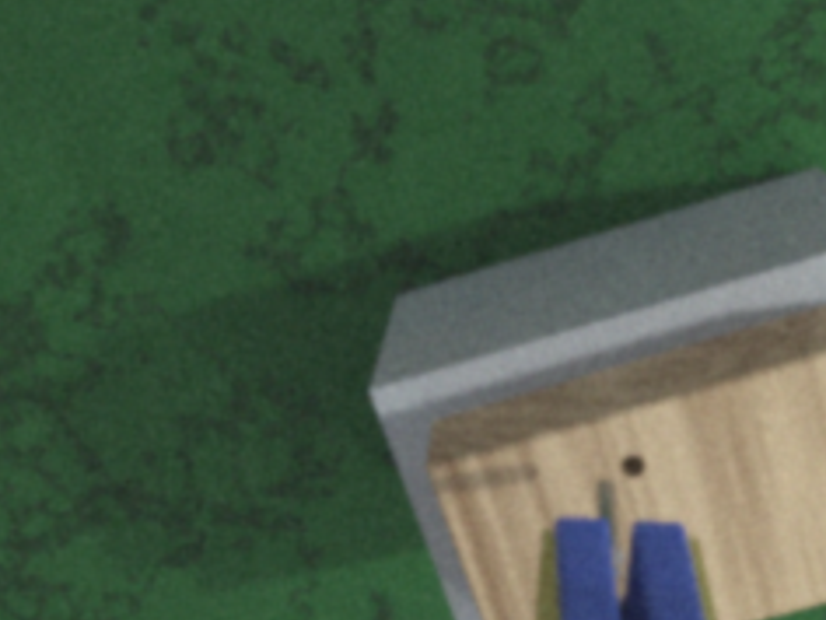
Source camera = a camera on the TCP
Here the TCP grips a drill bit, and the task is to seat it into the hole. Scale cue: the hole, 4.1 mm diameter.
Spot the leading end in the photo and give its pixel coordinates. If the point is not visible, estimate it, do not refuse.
(604, 488)
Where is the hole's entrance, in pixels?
(632, 466)
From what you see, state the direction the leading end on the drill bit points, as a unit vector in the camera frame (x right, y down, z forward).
[0.03, -0.33, 0.94]
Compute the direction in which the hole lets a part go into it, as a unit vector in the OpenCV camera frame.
[0.00, -0.34, 0.94]
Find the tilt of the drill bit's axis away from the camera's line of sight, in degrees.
24°
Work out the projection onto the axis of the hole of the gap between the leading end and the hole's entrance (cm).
1.0 cm
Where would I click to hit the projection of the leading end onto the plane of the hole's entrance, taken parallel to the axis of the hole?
(600, 462)
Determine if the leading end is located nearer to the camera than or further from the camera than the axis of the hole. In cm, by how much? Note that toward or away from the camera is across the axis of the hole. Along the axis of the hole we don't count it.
nearer, 0.2 cm
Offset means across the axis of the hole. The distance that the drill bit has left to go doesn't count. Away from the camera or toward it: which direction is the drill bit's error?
Toward the camera.
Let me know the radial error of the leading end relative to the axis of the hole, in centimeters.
0.5 cm
